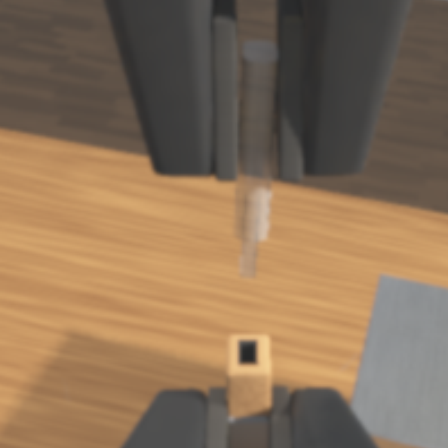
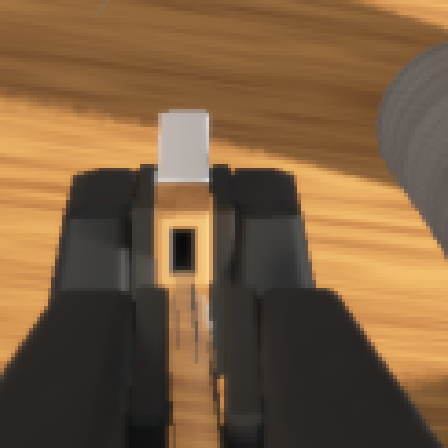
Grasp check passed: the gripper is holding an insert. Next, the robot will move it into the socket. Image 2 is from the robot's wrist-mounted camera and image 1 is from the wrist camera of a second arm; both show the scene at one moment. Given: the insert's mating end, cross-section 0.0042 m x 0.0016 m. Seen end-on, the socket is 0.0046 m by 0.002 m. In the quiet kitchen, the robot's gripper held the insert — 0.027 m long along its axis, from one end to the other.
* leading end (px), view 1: (248, 268)
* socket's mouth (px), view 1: (248, 352)
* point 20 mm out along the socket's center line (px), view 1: (246, 203)
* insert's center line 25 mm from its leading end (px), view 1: (260, 65)
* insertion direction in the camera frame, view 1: [0.00, 0.88, 0.48]
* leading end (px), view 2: (182, 289)
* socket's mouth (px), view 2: (182, 251)
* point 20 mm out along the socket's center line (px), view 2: (181, 371)
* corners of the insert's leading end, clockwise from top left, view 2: (173, 268), (191, 267), (191, 309), (173, 310)
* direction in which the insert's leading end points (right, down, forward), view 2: [-0.10, -0.34, 0.93]
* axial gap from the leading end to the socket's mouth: 10.4 mm
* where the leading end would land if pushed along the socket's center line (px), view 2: (183, 231)
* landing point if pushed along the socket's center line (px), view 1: (248, 342)
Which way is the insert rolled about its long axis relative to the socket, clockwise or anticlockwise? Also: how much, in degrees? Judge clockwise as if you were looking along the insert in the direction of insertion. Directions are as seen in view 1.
0°
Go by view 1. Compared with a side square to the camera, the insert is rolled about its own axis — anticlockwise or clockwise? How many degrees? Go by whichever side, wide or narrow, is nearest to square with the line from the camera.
anticlockwise, 2°
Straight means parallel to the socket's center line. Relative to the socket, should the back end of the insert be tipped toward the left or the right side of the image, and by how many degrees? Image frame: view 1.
Toward the left side, 3 degrees
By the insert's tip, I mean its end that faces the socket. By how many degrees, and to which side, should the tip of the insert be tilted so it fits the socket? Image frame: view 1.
3° to the right
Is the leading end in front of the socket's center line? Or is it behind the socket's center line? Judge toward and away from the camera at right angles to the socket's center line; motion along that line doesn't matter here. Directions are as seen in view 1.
behind
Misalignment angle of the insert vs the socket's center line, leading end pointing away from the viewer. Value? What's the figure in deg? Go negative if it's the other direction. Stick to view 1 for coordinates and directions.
1
